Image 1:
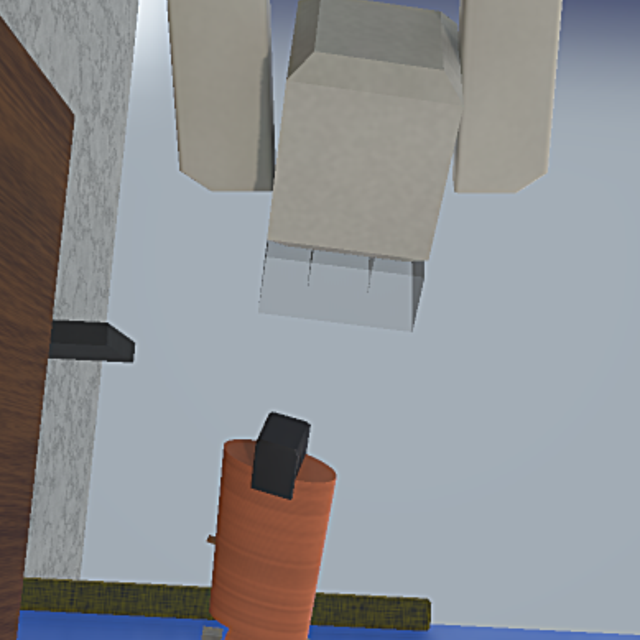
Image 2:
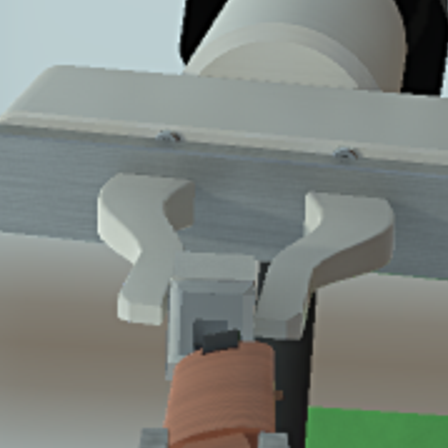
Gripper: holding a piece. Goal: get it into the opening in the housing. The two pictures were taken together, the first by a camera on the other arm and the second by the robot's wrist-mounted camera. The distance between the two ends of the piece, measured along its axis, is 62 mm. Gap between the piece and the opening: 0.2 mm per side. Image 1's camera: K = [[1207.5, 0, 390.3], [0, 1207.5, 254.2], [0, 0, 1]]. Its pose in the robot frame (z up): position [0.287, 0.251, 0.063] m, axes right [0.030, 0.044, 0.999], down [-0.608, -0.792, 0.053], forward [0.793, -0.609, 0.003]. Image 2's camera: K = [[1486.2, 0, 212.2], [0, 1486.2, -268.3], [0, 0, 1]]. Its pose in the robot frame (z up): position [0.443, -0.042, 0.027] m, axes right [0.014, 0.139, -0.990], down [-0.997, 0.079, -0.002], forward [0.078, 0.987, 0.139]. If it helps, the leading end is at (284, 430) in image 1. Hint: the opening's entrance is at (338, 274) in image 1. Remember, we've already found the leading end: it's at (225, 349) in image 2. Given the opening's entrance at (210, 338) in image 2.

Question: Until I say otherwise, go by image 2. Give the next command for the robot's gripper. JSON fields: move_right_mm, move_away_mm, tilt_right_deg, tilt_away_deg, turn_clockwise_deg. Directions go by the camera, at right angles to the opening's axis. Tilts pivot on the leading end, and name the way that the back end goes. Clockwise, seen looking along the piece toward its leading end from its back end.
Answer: {"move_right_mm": -2.2, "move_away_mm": 7.7, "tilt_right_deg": 1, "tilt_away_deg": 2, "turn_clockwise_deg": 13}
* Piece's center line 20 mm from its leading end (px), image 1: (268, 543)
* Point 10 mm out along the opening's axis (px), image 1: (324, 357)
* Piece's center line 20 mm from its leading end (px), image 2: (220, 399)
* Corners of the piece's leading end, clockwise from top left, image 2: (206, 336), (237, 330), (244, 362), (212, 368)
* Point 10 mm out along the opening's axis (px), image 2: (208, 360)
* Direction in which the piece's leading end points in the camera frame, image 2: [0.04, 0.11, 0.99]
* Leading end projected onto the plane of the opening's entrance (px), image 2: (228, 286)
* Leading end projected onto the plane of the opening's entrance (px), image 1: (315, 219)
